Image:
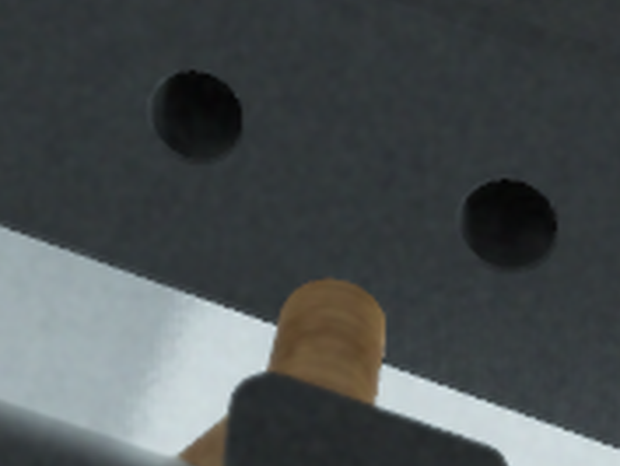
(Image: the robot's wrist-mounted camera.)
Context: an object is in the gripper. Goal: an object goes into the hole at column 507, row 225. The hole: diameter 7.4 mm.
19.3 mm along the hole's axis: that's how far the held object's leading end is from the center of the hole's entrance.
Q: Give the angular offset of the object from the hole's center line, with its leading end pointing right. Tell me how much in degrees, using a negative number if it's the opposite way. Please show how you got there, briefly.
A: Leading end at [333, 319]
10 mm back along its center line: [318, 400]
If it were straight, that would be at [300, 392]
The difference has a component of 19.1 px right
At about 16.29 px/mm, that's 19.1 / 16.29 = 1.2 mm
Its back end leans asin(1.2 / 10) = 7° that way, so its leading end points left
So: -7
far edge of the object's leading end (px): [322, 351]
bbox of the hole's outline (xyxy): [459, 180, 555, 269]
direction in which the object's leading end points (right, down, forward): [0.11, -0.39, 0.92]
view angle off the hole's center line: 25°
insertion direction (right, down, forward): [0.22, -0.34, 0.91]
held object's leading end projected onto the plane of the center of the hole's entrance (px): [385, 206]
